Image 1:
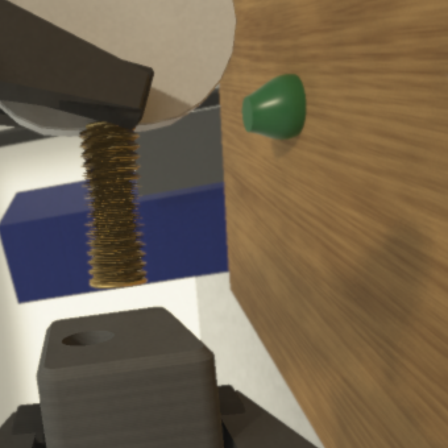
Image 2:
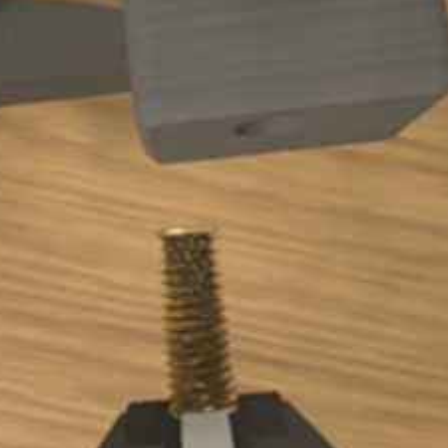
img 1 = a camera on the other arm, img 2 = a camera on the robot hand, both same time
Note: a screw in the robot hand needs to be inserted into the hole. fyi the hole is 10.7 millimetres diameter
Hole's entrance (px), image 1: (87, 337)
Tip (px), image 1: (118, 284)
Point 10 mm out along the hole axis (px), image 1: (81, 289)
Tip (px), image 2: (185, 228)
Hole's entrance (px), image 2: (271, 126)
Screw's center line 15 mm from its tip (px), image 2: (196, 333)
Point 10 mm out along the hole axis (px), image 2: (281, 198)
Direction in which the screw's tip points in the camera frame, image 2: [-0.09, -0.99, 0.08]
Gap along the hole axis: 12.1 mm
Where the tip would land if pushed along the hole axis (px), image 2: (176, 146)
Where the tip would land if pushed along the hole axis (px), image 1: (126, 352)

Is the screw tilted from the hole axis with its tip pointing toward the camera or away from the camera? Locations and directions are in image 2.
Toward

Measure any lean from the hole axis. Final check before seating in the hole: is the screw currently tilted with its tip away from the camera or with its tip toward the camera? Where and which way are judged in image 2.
It is tilted with its tip 3° toward the camera.

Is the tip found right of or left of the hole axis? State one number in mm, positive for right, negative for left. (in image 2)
-13.5

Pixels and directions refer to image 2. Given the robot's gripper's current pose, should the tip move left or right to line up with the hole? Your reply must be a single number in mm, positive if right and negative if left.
13.5

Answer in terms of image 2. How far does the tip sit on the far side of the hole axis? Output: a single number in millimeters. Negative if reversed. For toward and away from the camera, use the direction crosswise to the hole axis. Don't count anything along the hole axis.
5.4

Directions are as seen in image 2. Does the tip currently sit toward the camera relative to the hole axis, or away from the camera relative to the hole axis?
Away

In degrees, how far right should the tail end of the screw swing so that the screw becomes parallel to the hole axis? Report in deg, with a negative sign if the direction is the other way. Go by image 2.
1
